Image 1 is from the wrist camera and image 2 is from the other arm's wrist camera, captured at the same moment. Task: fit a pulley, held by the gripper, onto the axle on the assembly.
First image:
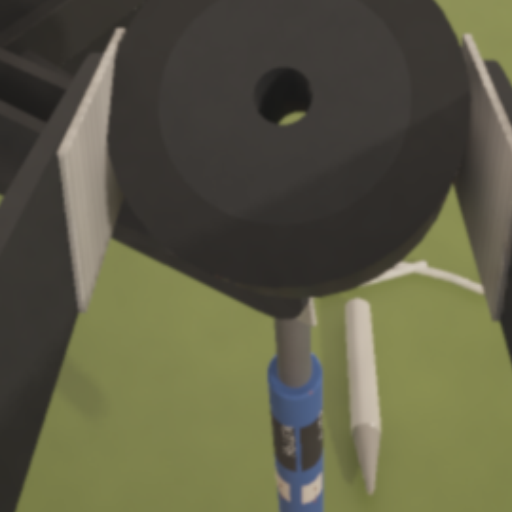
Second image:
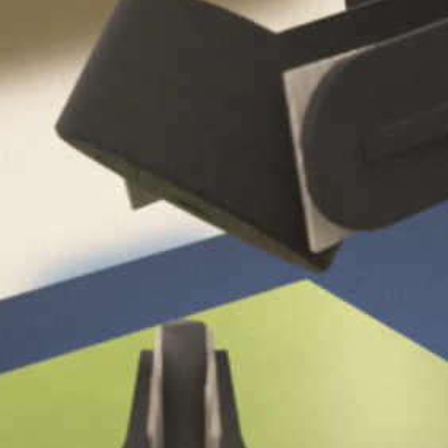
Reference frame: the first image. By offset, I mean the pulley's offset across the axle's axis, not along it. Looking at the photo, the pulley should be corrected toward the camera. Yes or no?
No
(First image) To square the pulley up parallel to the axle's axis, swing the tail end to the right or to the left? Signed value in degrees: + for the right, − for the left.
6
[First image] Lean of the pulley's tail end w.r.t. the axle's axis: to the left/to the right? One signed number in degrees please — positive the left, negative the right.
6
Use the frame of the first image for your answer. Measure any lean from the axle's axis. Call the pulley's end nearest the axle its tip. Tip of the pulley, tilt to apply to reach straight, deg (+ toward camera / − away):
30°
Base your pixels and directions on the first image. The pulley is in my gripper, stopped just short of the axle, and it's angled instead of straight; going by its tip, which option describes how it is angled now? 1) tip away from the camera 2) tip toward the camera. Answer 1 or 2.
1
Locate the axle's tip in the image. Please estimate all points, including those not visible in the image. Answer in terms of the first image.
x=286, y=202
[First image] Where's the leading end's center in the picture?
x=299, y=136
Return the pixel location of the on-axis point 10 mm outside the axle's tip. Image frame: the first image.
x=284, y=162
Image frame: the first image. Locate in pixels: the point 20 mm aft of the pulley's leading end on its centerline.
x=284, y=99
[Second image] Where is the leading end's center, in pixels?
x=189, y=205
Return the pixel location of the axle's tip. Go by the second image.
x=184, y=326
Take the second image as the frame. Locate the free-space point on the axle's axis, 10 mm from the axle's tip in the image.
x=184, y=266
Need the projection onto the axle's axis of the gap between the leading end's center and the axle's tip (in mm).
18.9 mm
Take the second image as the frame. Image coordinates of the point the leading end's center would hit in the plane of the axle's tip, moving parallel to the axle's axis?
x=189, y=318
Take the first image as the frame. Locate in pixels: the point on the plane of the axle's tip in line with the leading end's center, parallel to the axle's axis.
x=302, y=215
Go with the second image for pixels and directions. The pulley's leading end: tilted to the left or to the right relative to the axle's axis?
left
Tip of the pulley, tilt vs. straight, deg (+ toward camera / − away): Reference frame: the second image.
13°
